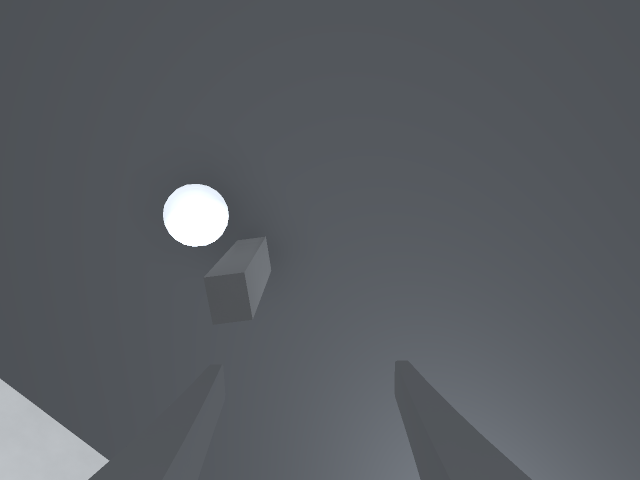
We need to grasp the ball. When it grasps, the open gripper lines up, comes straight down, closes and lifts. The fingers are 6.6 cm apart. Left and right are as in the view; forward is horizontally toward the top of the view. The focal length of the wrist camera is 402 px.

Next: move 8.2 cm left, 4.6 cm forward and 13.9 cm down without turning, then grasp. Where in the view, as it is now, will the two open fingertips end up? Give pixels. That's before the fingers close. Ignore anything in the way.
(147, 212) and (242, 210)

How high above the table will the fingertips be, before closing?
1.4 cm

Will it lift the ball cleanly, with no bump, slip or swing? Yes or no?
Yes

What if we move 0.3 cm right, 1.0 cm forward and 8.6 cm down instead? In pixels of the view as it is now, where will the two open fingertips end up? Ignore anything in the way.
(260, 284) and (372, 282)
